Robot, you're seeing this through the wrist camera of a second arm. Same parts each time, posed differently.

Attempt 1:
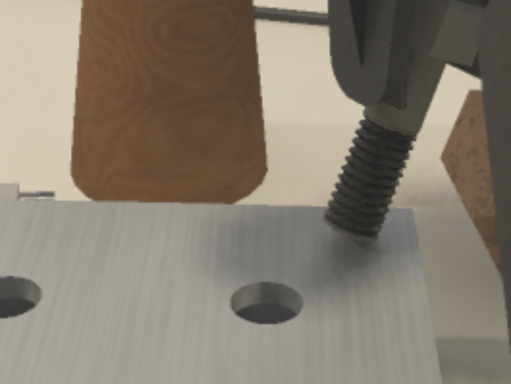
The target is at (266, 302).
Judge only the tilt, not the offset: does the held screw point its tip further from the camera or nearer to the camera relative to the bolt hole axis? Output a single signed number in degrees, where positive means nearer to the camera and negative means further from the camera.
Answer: 14
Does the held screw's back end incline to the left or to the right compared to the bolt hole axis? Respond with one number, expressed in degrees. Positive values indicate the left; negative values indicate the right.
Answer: -18
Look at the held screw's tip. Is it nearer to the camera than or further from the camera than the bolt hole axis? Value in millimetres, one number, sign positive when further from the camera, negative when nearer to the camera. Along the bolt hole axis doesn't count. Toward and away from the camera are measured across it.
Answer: 22.8
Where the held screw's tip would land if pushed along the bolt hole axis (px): (349, 238)

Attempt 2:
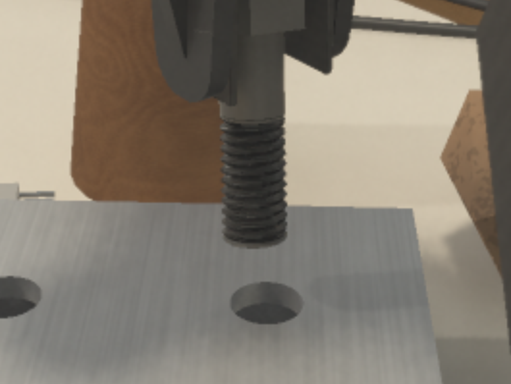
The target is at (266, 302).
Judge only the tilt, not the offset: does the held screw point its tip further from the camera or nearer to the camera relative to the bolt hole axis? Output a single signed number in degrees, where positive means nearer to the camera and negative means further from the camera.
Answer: 13
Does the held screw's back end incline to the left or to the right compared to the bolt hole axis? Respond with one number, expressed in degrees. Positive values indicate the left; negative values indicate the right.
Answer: 2
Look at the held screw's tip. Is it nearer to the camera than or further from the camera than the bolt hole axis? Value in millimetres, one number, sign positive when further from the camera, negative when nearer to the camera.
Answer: 3.3
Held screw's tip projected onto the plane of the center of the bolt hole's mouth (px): (254, 292)

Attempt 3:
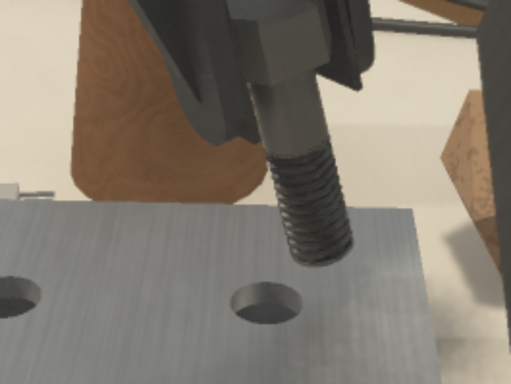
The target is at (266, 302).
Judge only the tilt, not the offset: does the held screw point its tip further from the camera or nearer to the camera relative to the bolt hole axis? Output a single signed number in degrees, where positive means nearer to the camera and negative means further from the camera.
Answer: -1
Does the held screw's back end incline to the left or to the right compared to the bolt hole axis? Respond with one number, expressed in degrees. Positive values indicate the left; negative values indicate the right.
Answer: 14
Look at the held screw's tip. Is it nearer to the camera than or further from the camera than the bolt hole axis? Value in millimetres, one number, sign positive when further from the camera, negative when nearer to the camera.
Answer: 3.4
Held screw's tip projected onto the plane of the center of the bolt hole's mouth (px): (321, 293)

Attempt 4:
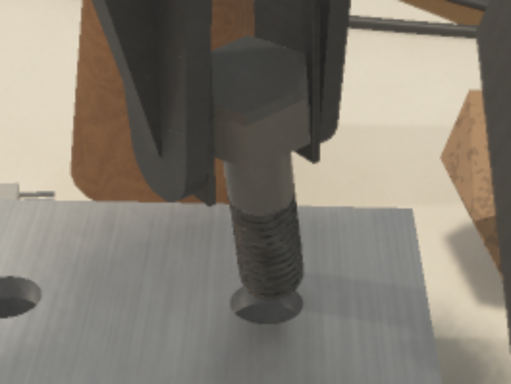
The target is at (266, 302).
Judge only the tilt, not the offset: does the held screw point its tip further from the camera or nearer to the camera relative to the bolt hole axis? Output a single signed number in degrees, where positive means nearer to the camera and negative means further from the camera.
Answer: -18
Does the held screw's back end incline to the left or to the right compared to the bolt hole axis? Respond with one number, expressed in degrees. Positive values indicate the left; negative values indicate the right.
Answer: 6
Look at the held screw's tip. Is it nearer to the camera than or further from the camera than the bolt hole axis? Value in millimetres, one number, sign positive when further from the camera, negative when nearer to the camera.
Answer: 4.7
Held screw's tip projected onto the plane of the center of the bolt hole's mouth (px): (271, 287)

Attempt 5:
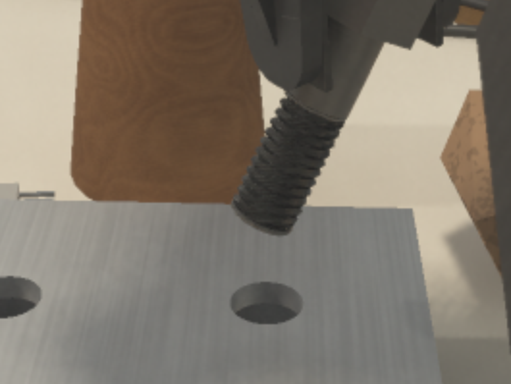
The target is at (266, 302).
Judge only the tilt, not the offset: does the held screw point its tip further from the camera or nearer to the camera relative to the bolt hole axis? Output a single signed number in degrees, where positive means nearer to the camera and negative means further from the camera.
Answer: 8
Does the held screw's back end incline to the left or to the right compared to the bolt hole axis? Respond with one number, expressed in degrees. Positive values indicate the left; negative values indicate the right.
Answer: -23
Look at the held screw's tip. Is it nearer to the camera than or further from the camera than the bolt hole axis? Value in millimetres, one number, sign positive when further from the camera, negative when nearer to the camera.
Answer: -4.1
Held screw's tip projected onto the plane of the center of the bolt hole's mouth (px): (258, 315)

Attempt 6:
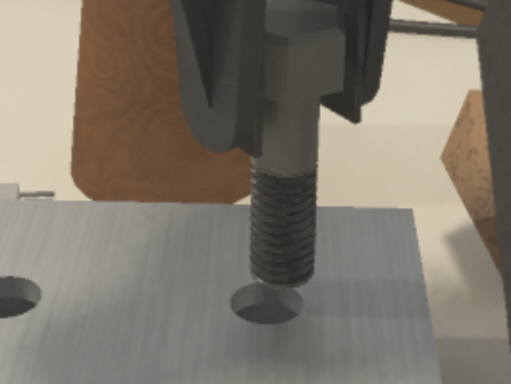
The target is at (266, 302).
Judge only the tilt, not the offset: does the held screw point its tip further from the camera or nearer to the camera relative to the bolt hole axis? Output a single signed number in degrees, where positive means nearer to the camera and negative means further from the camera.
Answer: 0
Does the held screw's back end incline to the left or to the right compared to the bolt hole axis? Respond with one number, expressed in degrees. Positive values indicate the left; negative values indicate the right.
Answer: 0
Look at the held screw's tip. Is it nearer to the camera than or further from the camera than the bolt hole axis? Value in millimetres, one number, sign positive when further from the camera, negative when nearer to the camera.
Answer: 2.0
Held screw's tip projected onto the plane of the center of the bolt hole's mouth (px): (281, 296)

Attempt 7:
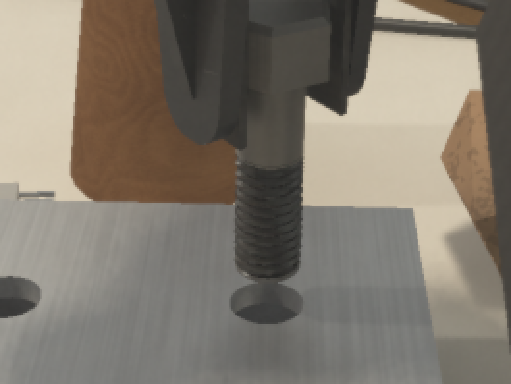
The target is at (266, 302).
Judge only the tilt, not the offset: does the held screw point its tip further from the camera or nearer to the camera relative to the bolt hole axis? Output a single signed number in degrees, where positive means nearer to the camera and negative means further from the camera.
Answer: 0
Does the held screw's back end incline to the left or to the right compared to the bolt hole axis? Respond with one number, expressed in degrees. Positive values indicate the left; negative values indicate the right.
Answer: 0
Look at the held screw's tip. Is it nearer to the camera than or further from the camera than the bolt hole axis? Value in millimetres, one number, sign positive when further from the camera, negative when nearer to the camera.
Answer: 0.0
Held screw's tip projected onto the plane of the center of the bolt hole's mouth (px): (266, 302)
